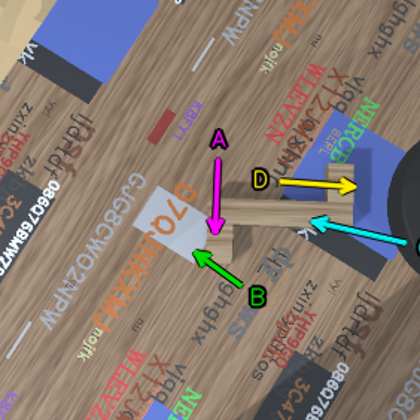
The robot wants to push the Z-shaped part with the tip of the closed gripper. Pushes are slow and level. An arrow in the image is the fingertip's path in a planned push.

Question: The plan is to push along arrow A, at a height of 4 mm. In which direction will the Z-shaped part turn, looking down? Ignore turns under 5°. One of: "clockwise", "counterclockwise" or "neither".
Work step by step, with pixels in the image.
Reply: The push goes from [218, 160] to [215, 232].
In the image, it goes mostly down.
The center of mass is at [279, 214].
The push's line passes left of the center of mass.
Pushing down, left of the center of mass, turns it counterclockwise.
Answer: counterclockwise
